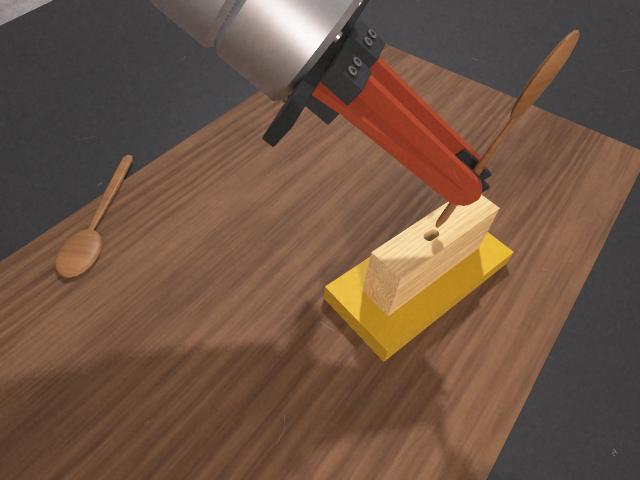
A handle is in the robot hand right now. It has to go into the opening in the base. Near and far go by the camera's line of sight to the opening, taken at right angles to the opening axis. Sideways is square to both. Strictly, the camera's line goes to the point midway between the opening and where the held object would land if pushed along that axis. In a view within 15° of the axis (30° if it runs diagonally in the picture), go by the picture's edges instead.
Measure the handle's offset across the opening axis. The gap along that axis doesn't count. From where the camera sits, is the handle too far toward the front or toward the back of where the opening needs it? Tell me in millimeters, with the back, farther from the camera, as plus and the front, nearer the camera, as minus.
+1.7 mm
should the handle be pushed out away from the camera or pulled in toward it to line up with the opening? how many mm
pulled in toward the camera, 1.7 mm
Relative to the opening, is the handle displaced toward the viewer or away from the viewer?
Away from the viewer
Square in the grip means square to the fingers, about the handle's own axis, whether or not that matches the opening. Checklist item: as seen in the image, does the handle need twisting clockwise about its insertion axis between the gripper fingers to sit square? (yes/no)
No
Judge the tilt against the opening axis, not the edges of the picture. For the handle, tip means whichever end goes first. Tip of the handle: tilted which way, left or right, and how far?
10° to the left
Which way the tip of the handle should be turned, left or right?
It should be turned to the right.
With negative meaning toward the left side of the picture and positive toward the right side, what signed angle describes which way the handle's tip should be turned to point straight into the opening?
+10°
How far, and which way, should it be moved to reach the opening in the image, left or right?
1.7 mm left
